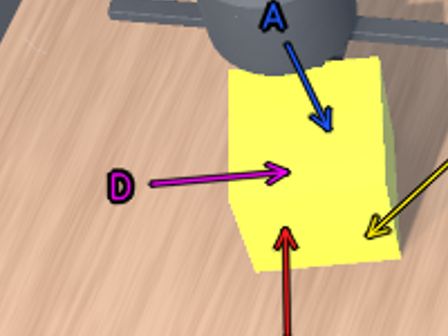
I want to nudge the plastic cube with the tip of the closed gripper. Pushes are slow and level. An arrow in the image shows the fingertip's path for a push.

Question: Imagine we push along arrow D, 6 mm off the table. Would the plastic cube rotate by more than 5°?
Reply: Yes.

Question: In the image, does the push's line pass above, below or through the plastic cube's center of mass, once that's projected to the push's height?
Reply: Above it

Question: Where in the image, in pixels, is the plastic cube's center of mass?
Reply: [316, 166]
